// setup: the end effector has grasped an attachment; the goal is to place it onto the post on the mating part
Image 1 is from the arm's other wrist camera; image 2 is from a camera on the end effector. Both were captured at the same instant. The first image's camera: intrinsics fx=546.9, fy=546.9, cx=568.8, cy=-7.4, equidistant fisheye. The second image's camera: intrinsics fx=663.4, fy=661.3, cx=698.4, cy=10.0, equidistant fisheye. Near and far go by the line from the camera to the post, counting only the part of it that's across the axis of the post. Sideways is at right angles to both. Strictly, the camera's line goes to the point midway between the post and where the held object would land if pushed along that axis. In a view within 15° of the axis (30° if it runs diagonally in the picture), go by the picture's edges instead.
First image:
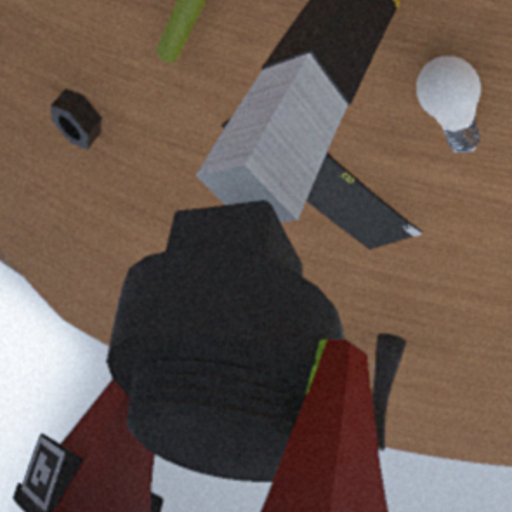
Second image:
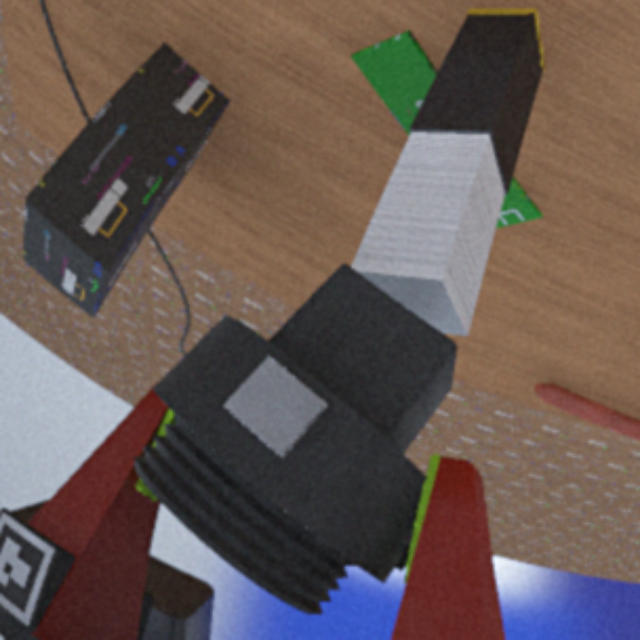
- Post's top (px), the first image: (245, 198)
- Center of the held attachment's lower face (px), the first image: (239, 241)
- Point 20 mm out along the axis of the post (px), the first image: (213, 264)
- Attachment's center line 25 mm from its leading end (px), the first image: (231, 328)
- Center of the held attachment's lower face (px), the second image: (398, 330)
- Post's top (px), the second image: (409, 304)
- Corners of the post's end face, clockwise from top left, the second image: (350, 269), (441, 280), (467, 335), (382, 325)
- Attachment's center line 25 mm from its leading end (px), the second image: (318, 426)
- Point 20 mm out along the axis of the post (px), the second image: (383, 389)
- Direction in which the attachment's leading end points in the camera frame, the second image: [0.34, -0.43, 0.84]
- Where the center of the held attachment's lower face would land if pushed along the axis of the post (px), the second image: (411, 291)
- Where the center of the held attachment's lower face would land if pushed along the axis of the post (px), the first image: (253, 211)

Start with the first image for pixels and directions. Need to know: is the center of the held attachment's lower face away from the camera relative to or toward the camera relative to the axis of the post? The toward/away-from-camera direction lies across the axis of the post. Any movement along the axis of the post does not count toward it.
Away

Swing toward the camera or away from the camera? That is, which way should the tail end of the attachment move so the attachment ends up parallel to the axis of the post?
Away

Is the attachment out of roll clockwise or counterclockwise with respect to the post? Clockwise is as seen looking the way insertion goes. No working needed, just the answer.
Clockwise

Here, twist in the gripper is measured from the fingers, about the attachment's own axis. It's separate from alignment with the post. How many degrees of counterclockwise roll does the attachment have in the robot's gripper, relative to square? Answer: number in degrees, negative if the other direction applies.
-21

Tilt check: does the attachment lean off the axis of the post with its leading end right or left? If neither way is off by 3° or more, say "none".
Left

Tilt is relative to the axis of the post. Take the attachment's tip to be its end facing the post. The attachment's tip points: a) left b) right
a
